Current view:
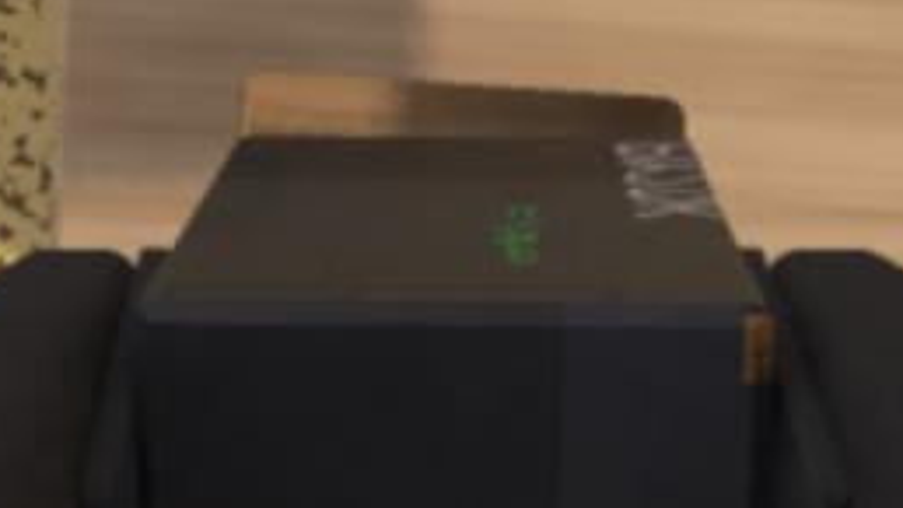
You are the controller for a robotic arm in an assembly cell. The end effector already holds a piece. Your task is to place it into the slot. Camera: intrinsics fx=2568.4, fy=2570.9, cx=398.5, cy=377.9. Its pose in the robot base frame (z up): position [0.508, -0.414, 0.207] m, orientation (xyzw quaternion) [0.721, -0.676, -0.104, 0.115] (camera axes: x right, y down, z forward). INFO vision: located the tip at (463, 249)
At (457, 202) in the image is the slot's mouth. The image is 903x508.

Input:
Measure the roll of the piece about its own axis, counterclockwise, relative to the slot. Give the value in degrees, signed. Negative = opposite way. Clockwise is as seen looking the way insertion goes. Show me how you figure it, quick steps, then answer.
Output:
Across its tip, its midline runs from (250, 248) to (676, 251)
Matched to the slot, that would run from (250, 234) to (676, 265)
So it's rolled about 4° counterclockwise
Answer: +4
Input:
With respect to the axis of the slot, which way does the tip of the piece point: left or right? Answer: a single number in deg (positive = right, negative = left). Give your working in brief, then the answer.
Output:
Tip at (463, 249)
30 mm back along its center line: (455, 372)
If it were straight, that would be at (484, 364)
The difference has a component of 29.2 px left
At about 20.33 px/mm, that's 29.2 / 20.33 = 1.4 mm
Its back end leans asin(1.4 / 30) = 3° that way, so its tip points right
Answer: +3
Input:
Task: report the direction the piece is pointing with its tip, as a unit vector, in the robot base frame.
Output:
[-0.06, -0.05, -1.00]
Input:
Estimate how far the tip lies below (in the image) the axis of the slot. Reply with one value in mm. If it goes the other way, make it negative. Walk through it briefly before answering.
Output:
Tip at (463, 249), slot at (457, 202)
Gap along the axis ≈ 12.7 mm
Pushed straight in, it lands at (456, 213)
Its miss has a component of 10.5 px toward the bottom of the picture
Scale that way ≈ 15.14 px/mm
Offset = 10.5 / 15.14 = 0.7 mm
Answer: +0.7
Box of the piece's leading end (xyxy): [248, 147, 679, 351]
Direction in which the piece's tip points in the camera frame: [0.04, -0.25, 0.97]
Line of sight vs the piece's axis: 12°
